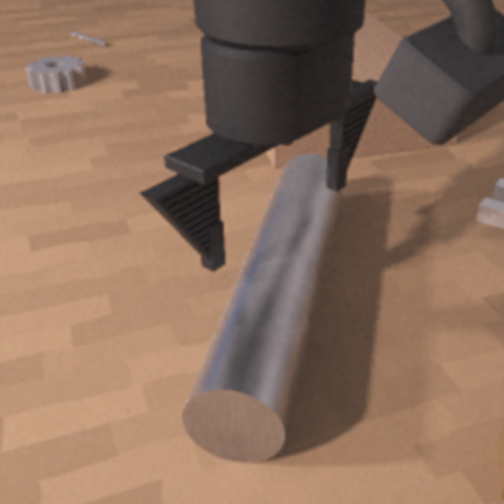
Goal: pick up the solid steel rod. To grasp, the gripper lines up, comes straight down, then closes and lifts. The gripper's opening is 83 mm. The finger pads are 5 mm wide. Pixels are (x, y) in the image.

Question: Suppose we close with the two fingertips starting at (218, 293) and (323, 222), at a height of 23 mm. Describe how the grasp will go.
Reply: A finger hits the solid steel rod on the way in.
